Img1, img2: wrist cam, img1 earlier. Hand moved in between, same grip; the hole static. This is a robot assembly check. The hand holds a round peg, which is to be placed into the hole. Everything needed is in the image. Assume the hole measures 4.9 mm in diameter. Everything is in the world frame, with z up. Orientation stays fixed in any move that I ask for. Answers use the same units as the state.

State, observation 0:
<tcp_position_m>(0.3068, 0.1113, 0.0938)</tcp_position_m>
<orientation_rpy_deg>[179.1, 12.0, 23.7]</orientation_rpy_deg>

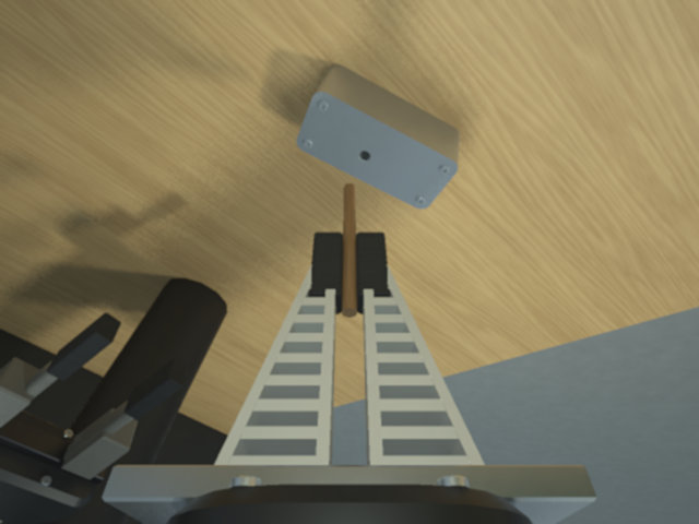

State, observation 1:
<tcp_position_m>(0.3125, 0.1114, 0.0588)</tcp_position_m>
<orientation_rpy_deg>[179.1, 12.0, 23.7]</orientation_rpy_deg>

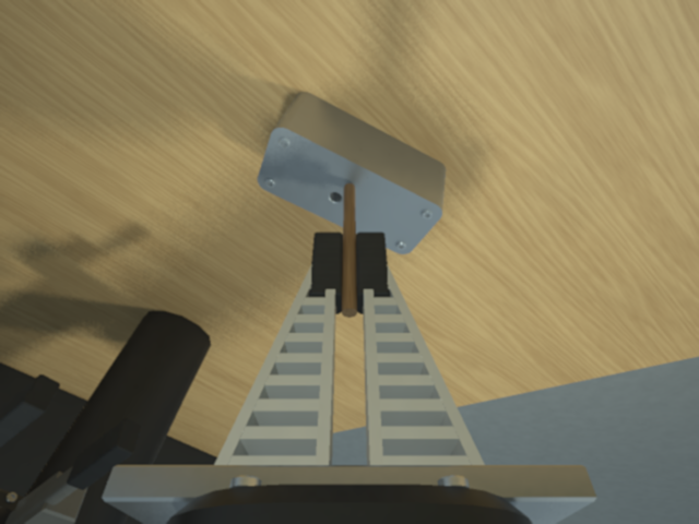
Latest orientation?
[179.1, 12.0, 23.7]
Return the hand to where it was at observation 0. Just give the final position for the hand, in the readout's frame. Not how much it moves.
(0.3068, 0.1113, 0.0938)
